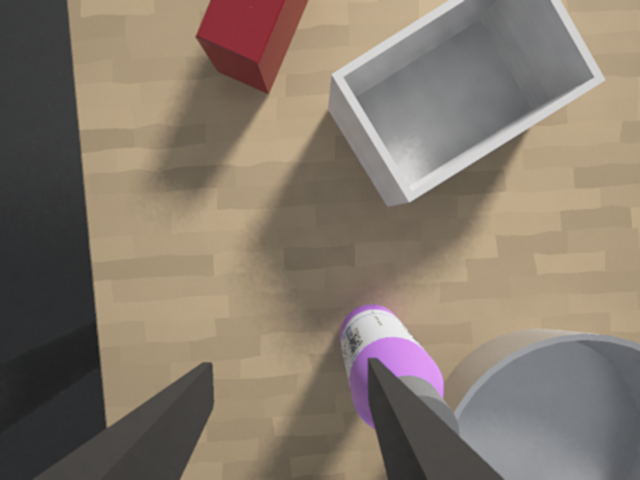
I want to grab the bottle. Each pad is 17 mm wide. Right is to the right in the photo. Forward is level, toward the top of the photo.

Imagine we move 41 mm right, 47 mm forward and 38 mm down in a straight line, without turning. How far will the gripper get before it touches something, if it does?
All the way
